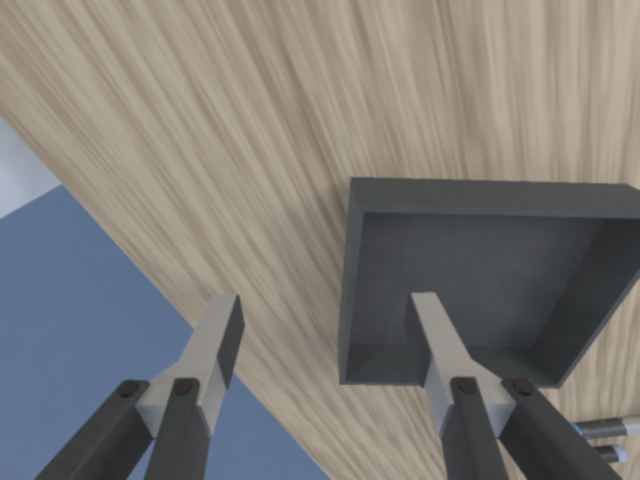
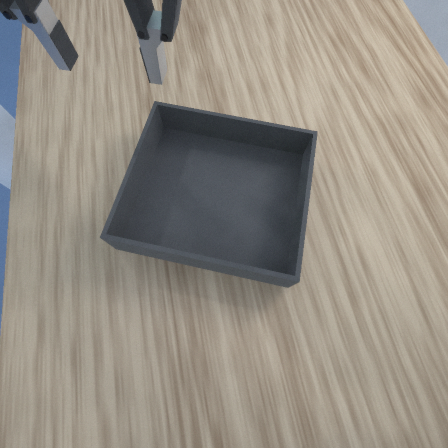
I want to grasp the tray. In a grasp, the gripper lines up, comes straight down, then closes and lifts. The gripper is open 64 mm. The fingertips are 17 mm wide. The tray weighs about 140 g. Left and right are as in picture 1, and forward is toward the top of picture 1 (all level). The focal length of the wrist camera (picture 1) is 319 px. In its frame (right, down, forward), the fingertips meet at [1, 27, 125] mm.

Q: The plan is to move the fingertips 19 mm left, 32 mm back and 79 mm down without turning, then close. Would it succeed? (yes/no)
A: no

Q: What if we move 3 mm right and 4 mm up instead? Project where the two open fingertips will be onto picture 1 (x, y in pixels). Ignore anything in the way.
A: [248, 316] and [415, 315]

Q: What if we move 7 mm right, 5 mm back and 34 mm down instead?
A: [272, 268] and [403, 267]

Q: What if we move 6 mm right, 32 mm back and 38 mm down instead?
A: [274, 302] and [392, 302]

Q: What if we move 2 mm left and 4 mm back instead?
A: [237, 317] and [398, 316]
